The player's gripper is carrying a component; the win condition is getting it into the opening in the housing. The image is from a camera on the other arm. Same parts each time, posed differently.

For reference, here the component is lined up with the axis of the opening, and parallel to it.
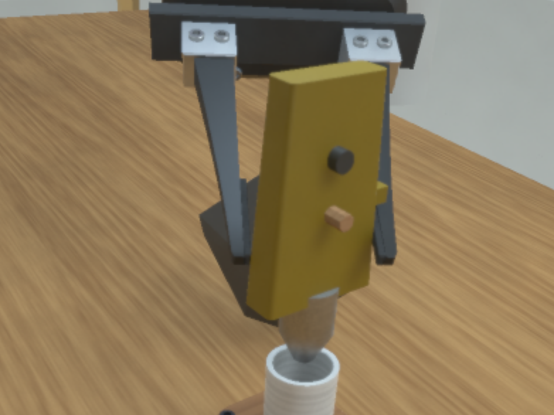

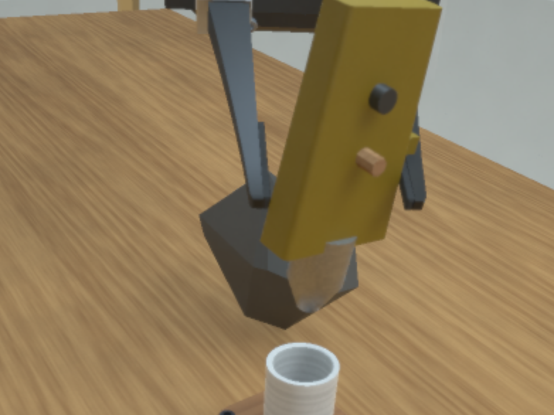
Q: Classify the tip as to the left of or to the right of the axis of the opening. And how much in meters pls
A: Left, 0.0001 m
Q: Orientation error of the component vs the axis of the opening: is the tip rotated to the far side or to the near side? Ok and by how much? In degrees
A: Far side, 2 deg
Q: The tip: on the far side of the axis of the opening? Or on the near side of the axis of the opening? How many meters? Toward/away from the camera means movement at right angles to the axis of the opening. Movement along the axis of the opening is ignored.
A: Far side, 0.0021 m
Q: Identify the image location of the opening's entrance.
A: [302, 363]
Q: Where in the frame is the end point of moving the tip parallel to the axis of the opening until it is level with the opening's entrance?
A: [302, 359]
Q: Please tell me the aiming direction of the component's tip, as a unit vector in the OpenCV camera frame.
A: [-0.18, 0.76, 0.62]

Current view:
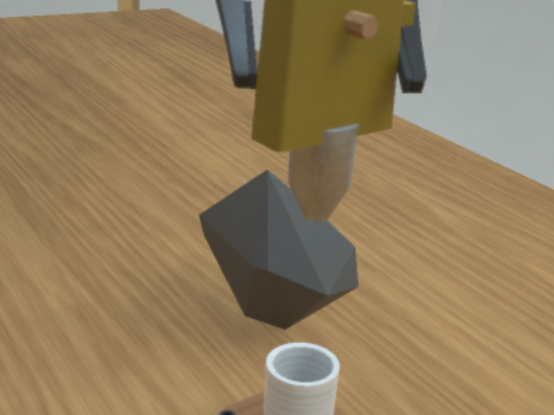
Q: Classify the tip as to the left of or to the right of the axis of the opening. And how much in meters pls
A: Left, 0.0001 m
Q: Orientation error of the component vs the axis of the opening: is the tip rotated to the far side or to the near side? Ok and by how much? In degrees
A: 0 deg
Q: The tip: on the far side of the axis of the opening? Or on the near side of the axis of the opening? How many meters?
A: Near side, 0.0005 m
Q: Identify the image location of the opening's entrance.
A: [302, 363]
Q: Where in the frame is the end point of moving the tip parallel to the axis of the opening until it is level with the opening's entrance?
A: [302, 364]
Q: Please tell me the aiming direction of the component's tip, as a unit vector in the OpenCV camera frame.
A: [-0.06, 0.80, 0.60]
